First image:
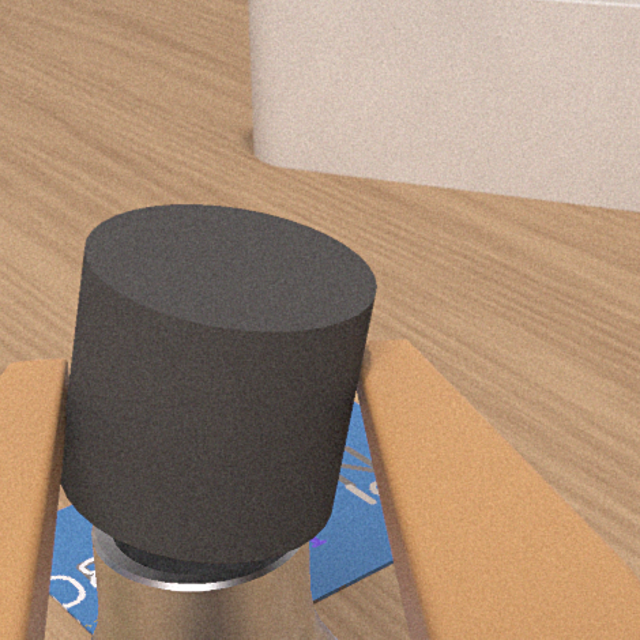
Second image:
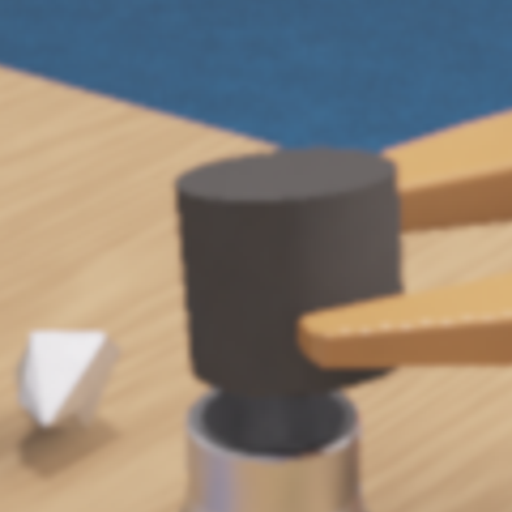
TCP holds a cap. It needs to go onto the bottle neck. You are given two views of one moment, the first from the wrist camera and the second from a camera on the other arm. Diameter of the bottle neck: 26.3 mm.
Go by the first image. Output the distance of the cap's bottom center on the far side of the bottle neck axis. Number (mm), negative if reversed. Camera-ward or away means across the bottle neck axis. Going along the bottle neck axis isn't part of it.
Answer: -4
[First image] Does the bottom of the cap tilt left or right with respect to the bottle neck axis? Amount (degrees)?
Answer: Left, 11°
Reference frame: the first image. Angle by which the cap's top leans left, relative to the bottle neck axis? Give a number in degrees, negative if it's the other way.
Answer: -11
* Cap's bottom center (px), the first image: (197, 482)
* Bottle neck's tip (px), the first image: (200, 520)
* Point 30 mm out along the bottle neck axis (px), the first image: (186, 297)
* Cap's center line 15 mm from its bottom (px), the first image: (214, 369)
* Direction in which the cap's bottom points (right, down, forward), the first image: [-0.15, 0.91, 0.39]
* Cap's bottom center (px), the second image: (298, 362)
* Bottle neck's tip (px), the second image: (273, 414)
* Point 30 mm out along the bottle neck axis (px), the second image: (272, 229)
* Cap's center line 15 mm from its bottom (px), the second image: (292, 263)
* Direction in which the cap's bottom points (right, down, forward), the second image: [0.08, 0.93, 0.36]
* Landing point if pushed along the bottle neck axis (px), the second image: (298, 410)
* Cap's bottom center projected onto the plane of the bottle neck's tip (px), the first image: (200, 539)
